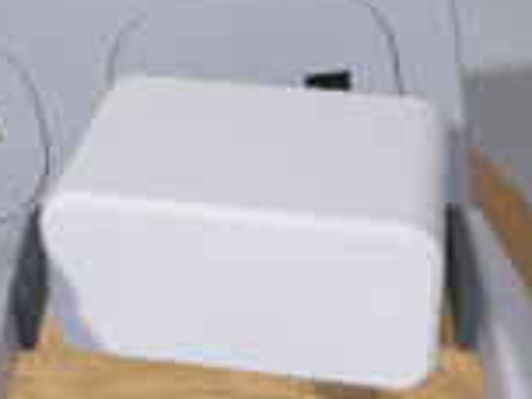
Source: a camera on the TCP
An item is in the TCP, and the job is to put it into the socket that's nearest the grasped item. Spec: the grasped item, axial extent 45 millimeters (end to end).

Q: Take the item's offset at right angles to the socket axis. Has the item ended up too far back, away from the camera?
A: No
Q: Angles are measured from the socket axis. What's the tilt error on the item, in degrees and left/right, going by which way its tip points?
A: 9° right
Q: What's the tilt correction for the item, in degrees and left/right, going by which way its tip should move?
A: 9° left
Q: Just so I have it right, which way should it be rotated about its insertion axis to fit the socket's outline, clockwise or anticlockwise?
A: Anticlockwise
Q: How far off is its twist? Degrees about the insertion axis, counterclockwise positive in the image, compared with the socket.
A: -9
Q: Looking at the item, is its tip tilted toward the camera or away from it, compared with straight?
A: toward
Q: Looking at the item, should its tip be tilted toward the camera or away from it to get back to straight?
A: away
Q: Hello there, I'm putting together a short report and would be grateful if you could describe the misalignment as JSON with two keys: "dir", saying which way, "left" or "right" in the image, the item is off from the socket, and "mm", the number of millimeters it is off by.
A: {"dir": "right", "mm": 5.3}
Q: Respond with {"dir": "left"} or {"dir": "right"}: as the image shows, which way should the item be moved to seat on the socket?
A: {"dir": "left"}
